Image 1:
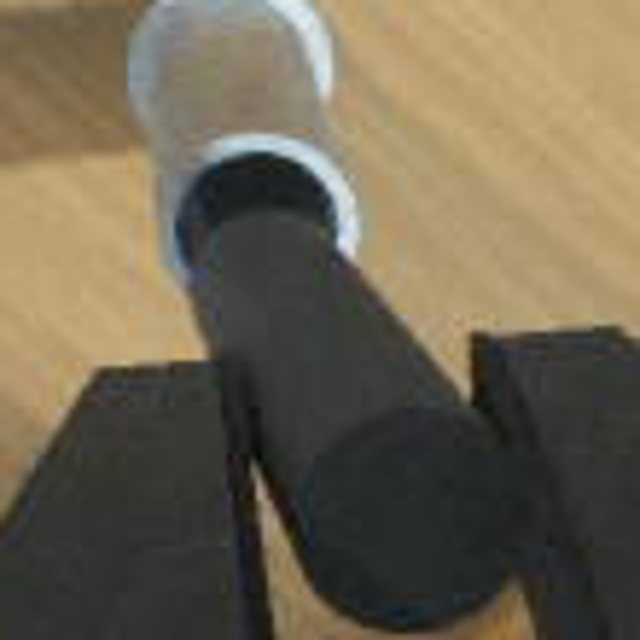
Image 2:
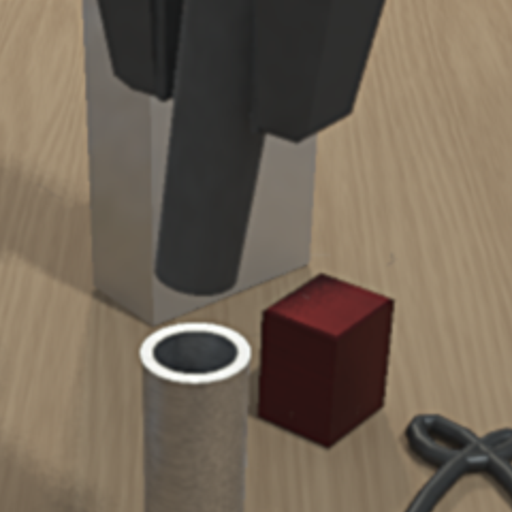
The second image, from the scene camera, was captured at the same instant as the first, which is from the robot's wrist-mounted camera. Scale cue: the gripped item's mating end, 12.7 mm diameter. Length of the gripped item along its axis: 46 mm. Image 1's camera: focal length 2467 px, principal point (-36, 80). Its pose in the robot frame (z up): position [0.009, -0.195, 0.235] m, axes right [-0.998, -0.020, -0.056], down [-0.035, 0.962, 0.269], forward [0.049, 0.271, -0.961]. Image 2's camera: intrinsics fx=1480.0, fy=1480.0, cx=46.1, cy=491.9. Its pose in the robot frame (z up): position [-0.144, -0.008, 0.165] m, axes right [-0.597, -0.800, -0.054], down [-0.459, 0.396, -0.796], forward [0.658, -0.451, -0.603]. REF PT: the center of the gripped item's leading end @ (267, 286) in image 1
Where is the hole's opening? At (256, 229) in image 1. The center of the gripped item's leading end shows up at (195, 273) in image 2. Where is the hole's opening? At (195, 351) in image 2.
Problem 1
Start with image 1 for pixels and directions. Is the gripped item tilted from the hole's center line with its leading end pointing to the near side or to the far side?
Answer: Far side
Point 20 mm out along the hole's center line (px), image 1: (273, 321)
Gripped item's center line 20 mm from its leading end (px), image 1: (320, 374)
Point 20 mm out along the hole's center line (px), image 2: (196, 228)
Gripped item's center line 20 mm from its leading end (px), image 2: (216, 143)
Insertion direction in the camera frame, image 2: [0.05, 0.80, 0.60]
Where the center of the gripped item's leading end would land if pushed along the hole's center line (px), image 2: (195, 351)
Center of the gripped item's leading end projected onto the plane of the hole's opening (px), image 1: (256, 229)
